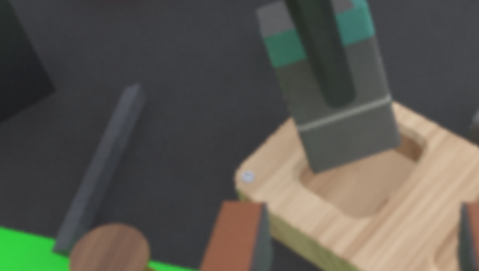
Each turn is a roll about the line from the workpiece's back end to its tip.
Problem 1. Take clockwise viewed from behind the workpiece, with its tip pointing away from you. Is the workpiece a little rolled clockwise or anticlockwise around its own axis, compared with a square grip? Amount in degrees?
0°
